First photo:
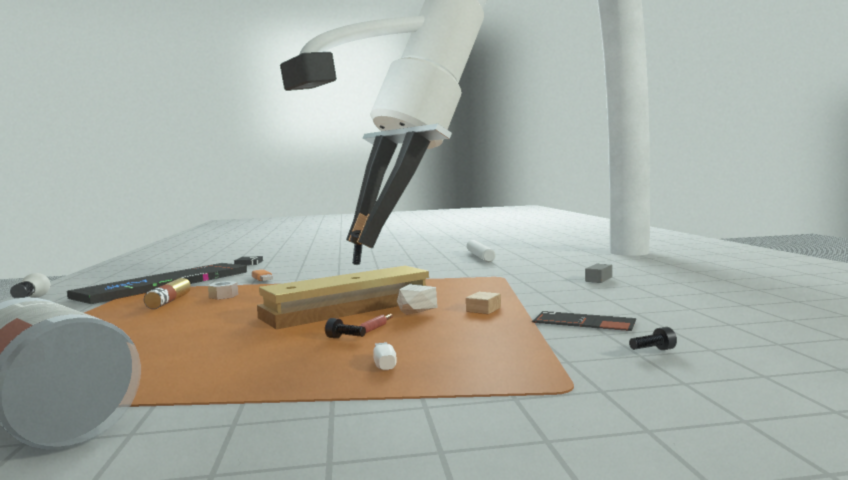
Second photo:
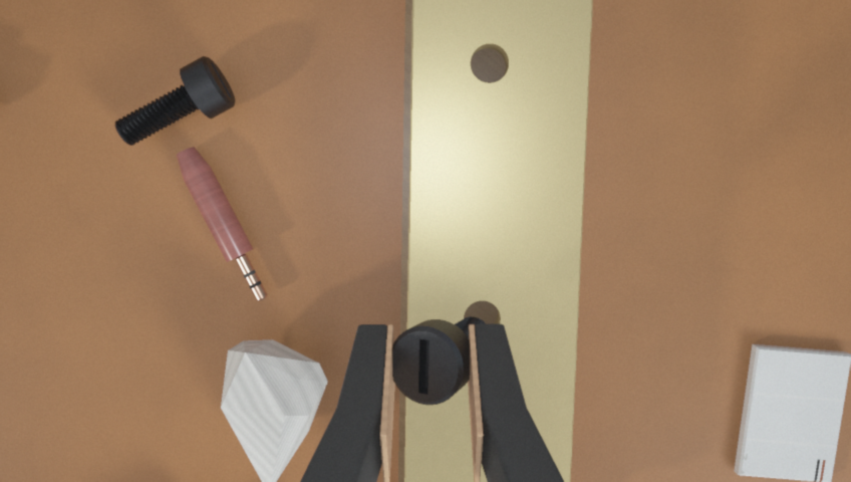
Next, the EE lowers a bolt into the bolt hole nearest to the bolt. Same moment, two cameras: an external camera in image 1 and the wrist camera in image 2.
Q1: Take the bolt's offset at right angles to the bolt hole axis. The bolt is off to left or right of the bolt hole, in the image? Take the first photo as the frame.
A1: Right
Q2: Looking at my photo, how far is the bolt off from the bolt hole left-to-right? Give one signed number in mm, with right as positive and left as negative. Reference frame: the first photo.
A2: +1.4 mm
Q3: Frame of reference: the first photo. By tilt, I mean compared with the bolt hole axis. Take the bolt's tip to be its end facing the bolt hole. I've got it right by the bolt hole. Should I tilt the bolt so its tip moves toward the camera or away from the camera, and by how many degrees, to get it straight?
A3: Tip toward the camera, 20°
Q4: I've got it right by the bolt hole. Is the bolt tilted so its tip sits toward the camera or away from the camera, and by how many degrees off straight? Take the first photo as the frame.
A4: Tip away from the camera, 20°
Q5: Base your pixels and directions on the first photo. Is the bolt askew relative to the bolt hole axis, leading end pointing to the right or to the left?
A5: left
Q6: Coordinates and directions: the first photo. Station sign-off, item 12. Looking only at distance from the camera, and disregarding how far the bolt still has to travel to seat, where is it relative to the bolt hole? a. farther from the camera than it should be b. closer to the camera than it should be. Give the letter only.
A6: b
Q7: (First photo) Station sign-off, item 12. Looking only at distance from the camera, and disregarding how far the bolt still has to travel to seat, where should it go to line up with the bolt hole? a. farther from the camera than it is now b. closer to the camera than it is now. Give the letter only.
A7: a
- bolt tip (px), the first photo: (356, 263)
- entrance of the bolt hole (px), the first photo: (355, 277)
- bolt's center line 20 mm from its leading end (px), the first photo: (358, 243)
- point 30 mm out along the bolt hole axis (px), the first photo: (353, 245)
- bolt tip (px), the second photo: (473, 332)
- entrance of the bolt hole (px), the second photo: (482, 318)
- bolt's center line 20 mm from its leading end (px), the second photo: (443, 353)
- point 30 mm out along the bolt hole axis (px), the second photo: (493, 352)
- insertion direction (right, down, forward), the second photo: [0.01, -0.12, 0.99]
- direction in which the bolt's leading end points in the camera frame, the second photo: [0.37, -0.08, 0.93]
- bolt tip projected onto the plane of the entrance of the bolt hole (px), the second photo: (469, 318)
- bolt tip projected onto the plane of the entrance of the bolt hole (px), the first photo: (357, 278)
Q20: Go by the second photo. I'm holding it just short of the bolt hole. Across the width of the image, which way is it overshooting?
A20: To the left.
